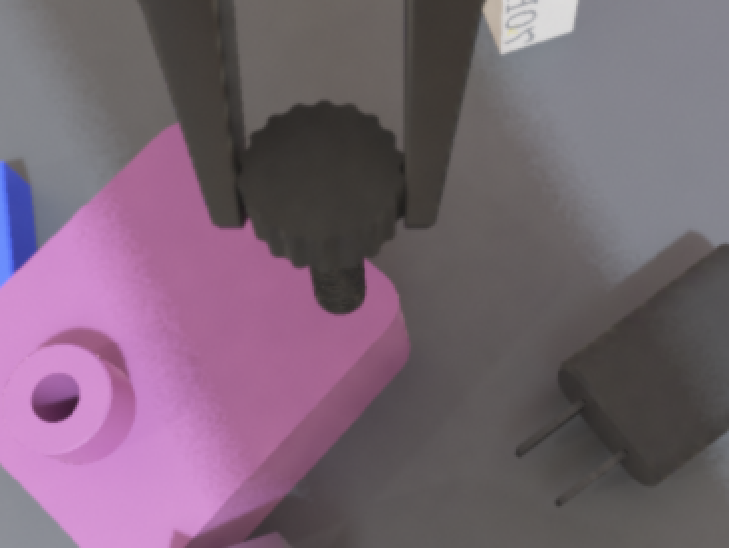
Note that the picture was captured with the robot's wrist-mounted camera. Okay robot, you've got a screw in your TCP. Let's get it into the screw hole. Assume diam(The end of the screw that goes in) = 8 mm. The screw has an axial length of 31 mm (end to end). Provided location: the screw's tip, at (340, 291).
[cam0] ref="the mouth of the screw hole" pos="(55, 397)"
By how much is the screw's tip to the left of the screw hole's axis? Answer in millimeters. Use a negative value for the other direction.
-54.0

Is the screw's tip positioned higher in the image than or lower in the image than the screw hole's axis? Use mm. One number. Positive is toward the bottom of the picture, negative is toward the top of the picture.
-9.7

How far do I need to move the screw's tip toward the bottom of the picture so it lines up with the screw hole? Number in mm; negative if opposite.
9.7

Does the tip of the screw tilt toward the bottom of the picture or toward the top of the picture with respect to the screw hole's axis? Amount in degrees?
Down, 7°

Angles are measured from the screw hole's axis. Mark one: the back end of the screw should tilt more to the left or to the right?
left

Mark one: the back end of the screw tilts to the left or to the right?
right
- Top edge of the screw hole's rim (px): (58, 372)
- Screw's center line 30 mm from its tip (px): (322, 174)
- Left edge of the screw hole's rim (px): (30, 398)
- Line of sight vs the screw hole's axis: 30°
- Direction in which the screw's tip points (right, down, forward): [0.00, 0.38, 0.93]

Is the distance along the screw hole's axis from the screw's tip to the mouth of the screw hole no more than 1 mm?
No
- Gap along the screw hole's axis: 23.3 mm
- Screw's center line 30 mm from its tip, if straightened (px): (300, 201)
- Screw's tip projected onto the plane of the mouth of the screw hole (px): (361, 337)
